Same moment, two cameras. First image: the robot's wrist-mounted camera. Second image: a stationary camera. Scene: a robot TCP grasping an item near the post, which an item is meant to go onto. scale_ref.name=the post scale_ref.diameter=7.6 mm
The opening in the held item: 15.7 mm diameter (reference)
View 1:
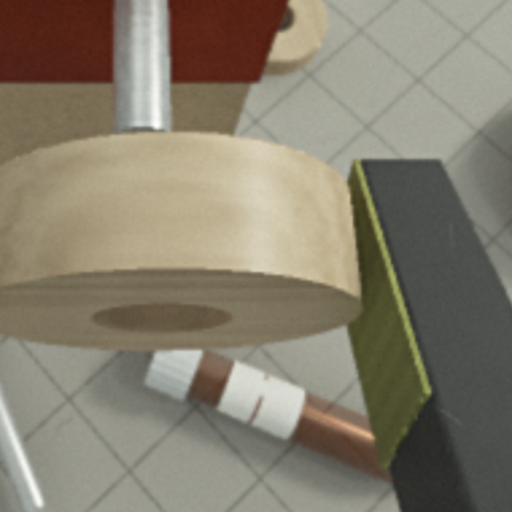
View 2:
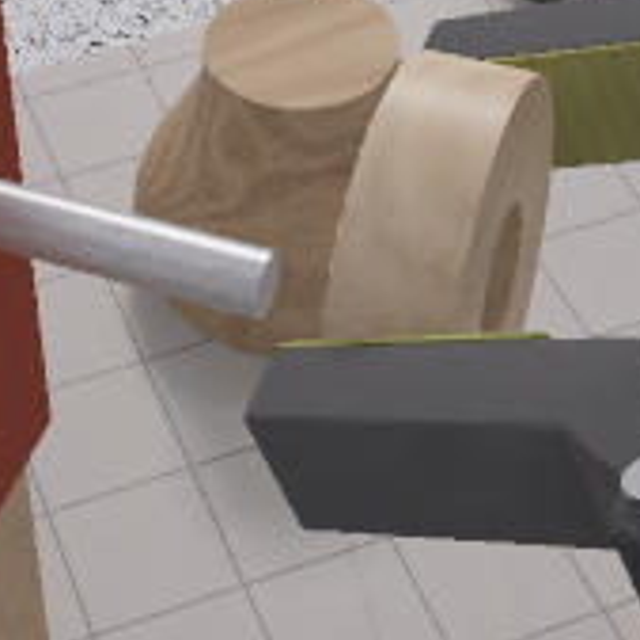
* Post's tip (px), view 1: (142, 138)
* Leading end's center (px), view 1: (158, 208)
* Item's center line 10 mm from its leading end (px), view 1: (160, 294)
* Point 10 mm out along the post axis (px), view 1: (143, 210)
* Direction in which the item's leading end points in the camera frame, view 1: [0.00, -0.92, 0.38]
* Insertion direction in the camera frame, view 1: [0.00, -0.93, 0.36]
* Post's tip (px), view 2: (268, 285)
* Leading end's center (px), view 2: (383, 248)
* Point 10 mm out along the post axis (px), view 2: (355, 308)
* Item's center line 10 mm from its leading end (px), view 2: (475, 270)
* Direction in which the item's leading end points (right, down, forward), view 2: [-0.93, -0.18, 0.33]
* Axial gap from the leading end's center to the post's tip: 12.6 mm
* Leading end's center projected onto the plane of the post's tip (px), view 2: (271, 220)
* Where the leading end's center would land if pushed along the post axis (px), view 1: (156, 110)
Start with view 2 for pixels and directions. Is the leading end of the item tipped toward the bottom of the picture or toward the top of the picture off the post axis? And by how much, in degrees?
Down, 1 deg
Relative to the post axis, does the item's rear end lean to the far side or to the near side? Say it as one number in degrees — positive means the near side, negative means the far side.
1
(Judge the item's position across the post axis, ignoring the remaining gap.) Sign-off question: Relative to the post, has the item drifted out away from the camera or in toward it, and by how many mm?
In toward the camera, 5.2 mm
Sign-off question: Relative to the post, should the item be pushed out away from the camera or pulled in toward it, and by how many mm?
Out away from the camera, 5.2 mm
